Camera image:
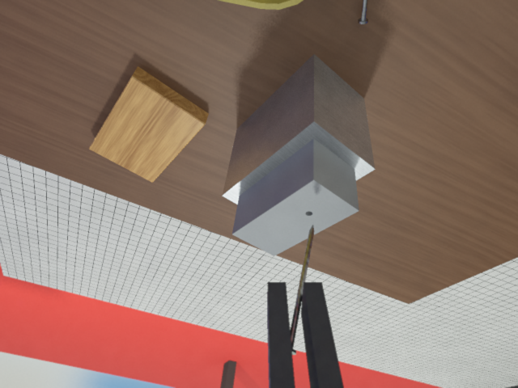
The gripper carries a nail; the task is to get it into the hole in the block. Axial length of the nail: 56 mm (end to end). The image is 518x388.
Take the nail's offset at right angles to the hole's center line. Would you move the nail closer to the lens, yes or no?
No
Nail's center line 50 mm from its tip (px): (292, 335)
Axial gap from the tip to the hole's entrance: 11.0 mm
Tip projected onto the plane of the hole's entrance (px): (313, 205)
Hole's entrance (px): (309, 213)
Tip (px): (313, 224)

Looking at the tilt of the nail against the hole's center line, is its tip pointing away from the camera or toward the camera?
Toward
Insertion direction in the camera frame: [0.10, -0.76, 0.65]
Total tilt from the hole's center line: 10°
